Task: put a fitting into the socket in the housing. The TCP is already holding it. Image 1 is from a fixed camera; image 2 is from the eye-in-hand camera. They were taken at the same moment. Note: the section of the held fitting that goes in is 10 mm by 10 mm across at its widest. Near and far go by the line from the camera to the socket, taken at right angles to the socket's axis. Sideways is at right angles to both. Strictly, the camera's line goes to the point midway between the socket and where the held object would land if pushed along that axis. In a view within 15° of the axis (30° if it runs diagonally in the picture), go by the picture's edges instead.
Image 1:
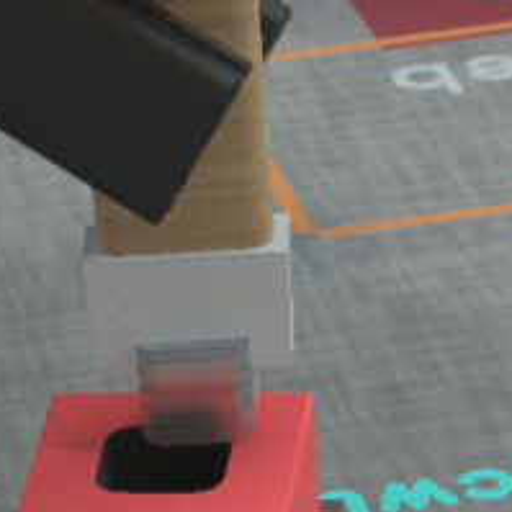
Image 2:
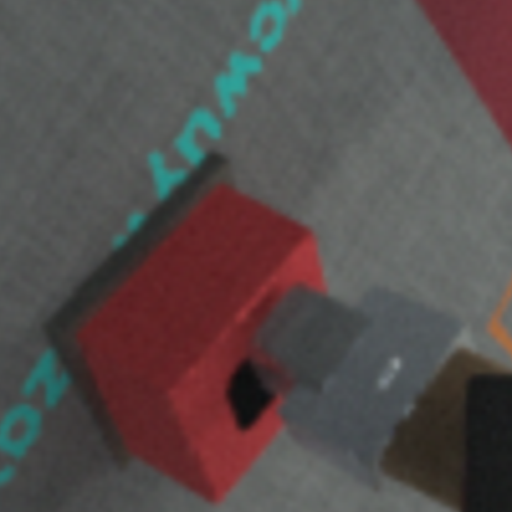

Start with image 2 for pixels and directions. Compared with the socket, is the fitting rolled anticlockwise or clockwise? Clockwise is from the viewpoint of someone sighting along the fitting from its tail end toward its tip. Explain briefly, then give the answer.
Across its tip, its midline runs from (254, 369) to (308, 299)
Matched to the socket, that would run from (253, 366) to (309, 302)
So it's rolled about 6° anticlockwise
=> anticlockwise
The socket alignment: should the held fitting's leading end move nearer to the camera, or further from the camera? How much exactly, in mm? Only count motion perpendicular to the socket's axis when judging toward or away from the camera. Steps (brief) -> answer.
Image 2: tip at (281, 334), socket at (265, 374)
Image 1: tip at (200, 417), socket at (164, 458)
Let g be the gap along the axis, d the offset away from image 2's camera, and s the offset downward in image 2
s ≈ -4.4 mm
In image 2 it looks -0.6 mm out along the axis: 0.9 g + 0.43 d + 0.01 s = -0.6
In image 1 it looks 3.3 mm out along the axis: 0.86 g - 0.5 d - 0.12 s = 3.3
Solving: g = 1.1 mm, d = -3.6 mm
=> 3.6 mm further
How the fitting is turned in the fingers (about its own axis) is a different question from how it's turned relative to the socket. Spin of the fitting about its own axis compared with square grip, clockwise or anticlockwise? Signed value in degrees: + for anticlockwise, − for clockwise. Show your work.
Across its tip, its midline runs from (254, 369) to (308, 299)
Square in the fingers, that would run from (252, 362) to (309, 306)
So it's rolled about 16° anticlockwise
=> 16
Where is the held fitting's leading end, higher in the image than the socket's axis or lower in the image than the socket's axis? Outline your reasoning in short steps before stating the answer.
Tip at (281, 334), socket at (265, 374)
Gap along the axis ≈ 1.1 mm
Pushed straight in, it lands at (272, 329)
Its miss has a component of 42.6 px toward the top of the picture
Scale that way ≈ 9.59 px/mm
Offset = 42.6 / 9.59 = 4.4 mm
=> higher
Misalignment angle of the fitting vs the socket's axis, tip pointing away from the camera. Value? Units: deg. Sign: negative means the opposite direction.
1
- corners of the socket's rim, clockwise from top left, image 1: (109, 425), (237, 425), (221, 493), (89, 493)
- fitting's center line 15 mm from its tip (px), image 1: (187, 263)
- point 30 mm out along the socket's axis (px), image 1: (136, 145)
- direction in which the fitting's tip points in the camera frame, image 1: [0.10, 0.83, 0.54]
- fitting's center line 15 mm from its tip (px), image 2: (404, 399)
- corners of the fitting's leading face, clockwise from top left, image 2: (297, 275), (318, 321), (265, 390), (242, 347)
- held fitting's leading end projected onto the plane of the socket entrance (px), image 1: (201, 428)
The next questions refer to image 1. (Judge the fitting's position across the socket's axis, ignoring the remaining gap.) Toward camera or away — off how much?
4.6 mm away from the camera.
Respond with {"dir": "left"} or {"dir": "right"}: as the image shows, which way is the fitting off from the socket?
{"dir": "right"}
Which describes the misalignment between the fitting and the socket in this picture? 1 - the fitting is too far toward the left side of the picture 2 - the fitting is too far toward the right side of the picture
2
